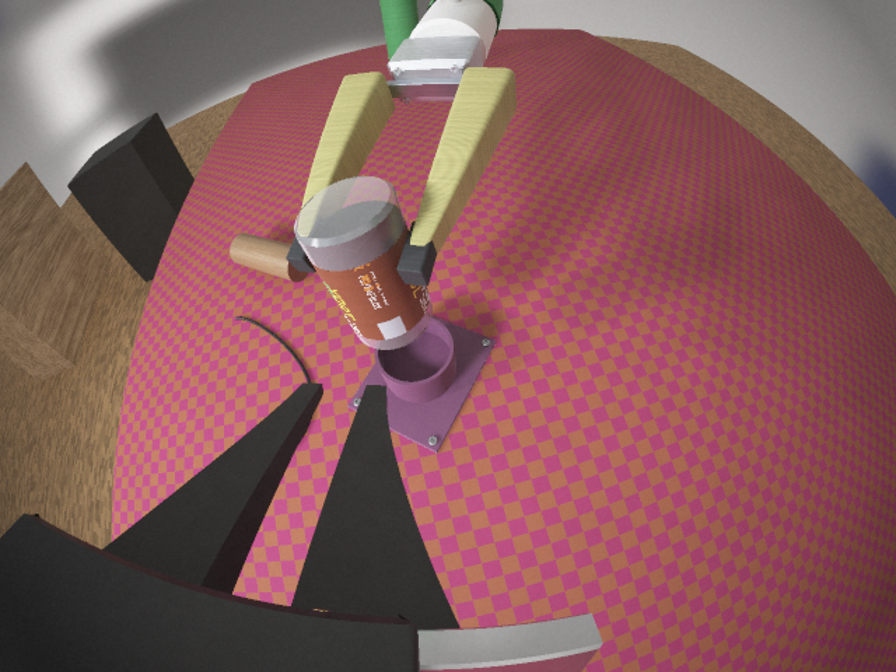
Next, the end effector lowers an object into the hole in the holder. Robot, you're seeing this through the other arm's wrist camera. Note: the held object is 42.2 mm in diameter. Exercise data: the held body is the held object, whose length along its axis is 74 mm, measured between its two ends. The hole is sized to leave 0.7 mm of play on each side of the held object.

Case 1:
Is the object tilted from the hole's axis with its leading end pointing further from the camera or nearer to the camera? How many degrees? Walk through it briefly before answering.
If it were straight, the object would be seen about 37° from end-on
It's seen about 40° from end-on
Its upper end leans 40 - 37 = 3° further from the camera, so its leading end points nearer to the camera
So: Nearer, 3°

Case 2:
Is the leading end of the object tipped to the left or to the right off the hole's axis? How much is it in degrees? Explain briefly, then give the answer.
Leading end at [393, 316]
50 mm back along its center line: [361, 247]
If it were straight, that would be at [370, 248]
The difference has a component of 8.0 px to the left
At about 2.39 px/mm, that's 8.0 / 2.39 = 3.3 mm
Its upper end leans asin(3.3 / 50) = 4° that way, so its leading end points to the right
So: Right, 4°

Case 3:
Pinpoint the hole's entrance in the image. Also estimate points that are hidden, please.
[413, 348]

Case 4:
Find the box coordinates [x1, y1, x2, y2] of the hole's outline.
[378, 318, 449, 381]

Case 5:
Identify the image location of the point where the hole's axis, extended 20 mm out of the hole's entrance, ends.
[407, 330]

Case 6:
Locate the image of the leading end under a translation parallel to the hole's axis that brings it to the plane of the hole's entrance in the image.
[405, 349]

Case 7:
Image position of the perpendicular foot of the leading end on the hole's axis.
[402, 316]

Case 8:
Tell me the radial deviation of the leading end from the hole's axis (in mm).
4.8 mm

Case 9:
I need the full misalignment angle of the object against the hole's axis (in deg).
5°
